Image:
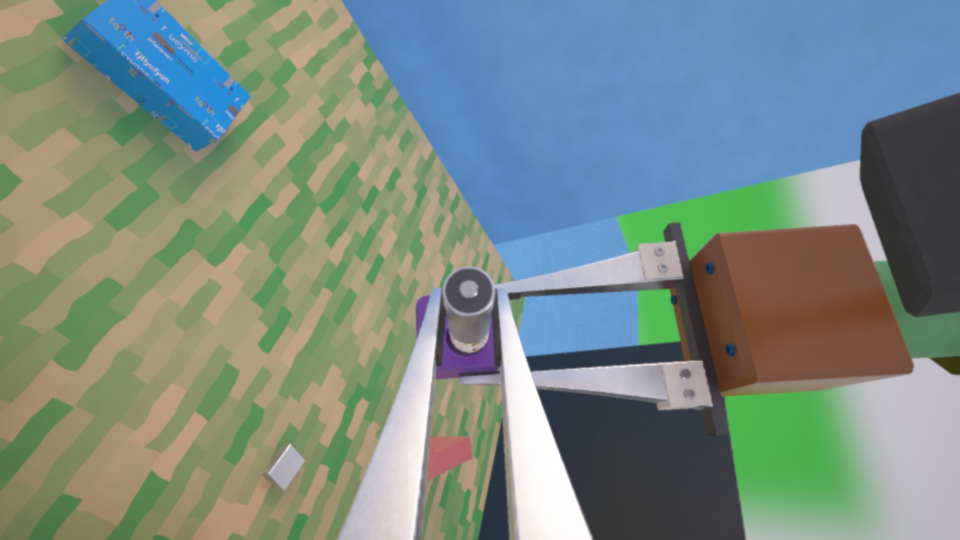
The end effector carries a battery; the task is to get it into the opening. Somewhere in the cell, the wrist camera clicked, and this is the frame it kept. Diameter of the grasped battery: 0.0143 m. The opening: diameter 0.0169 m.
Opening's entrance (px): (466, 335)
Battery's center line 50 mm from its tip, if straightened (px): (469, 289)
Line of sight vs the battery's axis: 13°
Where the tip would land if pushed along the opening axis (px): (469, 345)
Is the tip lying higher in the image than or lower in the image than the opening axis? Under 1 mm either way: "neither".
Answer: Lower
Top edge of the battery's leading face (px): (469, 314)
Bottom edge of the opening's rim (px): (465, 355)
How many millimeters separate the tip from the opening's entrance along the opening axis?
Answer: Unclear from nearly end-on: roughly 9 to 29 mm. A side view would settle it.
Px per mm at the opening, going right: 2.4
